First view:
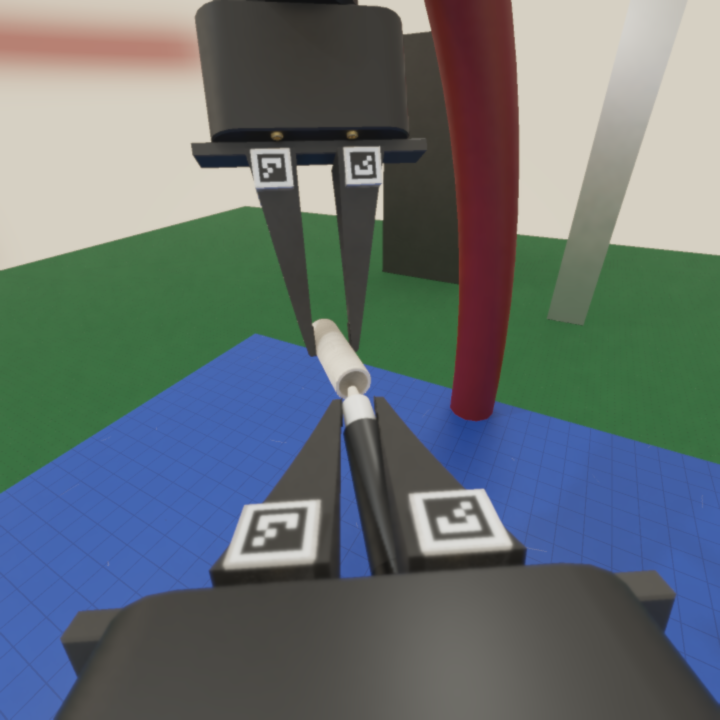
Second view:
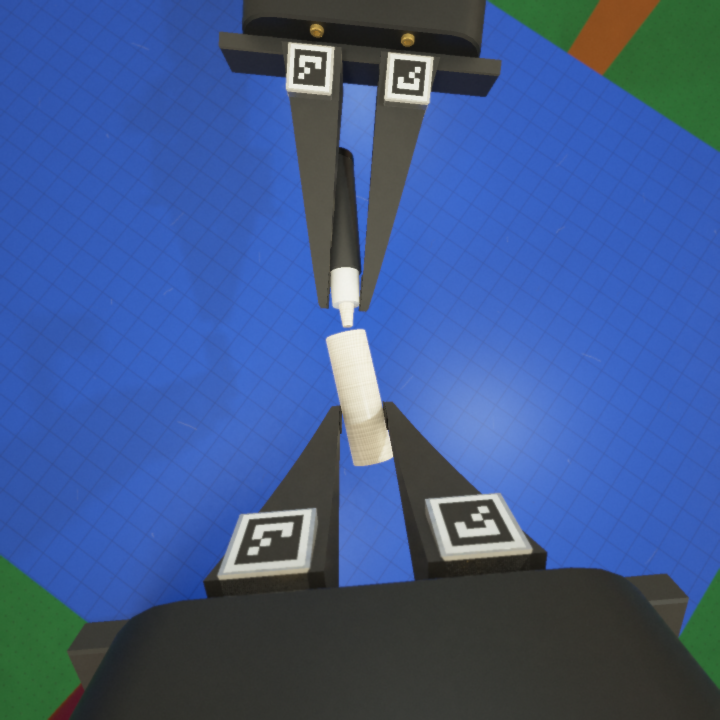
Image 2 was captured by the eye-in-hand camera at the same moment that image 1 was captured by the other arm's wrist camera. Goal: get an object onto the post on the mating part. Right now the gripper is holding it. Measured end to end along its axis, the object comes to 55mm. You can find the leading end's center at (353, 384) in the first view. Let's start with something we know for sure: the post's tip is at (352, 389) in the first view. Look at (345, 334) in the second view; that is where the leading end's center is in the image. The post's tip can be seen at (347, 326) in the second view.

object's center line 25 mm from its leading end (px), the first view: (337, 357)
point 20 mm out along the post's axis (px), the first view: (345, 362)
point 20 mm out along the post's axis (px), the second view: (350, 371)
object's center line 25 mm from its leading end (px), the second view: (358, 390)
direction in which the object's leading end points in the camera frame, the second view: [-0.22, -0.97, 0.07]
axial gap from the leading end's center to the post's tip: 3.6 mm
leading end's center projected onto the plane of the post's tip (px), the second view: (344, 326)
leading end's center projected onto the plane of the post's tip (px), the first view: (354, 389)
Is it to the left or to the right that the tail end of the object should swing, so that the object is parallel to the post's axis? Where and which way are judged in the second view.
left
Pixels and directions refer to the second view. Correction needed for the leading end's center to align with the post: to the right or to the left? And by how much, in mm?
right, 1.2 mm
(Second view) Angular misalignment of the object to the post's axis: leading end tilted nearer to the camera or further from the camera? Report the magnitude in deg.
nearer, 7°
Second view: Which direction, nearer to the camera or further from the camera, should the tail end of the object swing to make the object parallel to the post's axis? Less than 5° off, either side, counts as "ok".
nearer
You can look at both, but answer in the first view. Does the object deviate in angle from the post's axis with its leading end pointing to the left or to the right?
right
